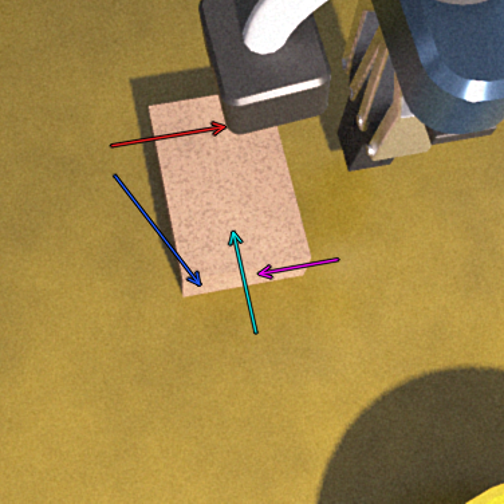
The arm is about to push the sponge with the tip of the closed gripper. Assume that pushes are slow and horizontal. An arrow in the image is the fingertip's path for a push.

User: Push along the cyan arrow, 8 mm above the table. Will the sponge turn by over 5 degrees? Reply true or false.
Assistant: false
